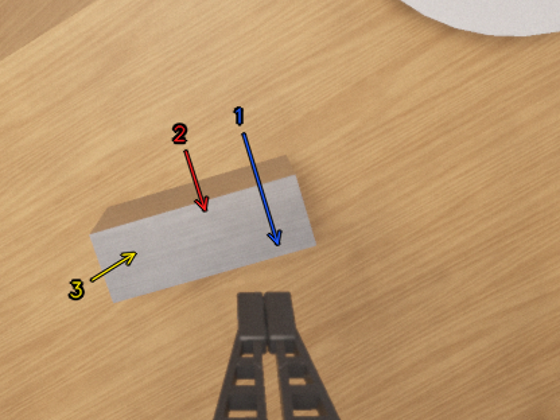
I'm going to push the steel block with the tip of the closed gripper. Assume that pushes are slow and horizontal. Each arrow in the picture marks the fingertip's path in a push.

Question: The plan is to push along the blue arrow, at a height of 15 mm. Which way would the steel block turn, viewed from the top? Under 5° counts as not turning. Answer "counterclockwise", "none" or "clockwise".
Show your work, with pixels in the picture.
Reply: The push goes from (243, 134) to (277, 243).
In the picture, it goes mostly down.
The center of mass is at (204, 224).
The push's line passes right of the center of mass.
Pushing down, right of the center of mass, turns it clockwise.
Answer: clockwise
